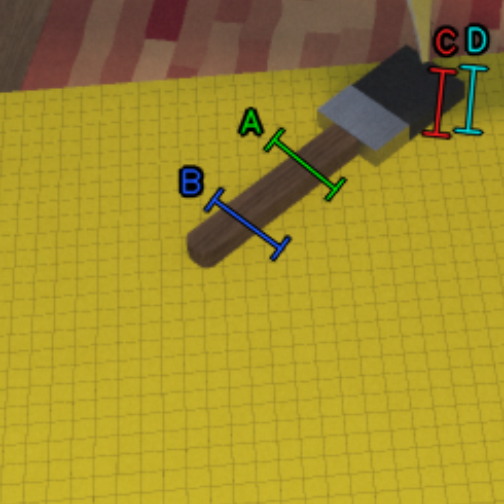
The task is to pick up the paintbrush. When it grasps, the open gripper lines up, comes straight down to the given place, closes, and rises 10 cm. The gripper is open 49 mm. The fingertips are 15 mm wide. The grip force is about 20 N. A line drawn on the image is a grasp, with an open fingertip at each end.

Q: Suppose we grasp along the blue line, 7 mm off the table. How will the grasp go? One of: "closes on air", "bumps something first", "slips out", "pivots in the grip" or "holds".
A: holds
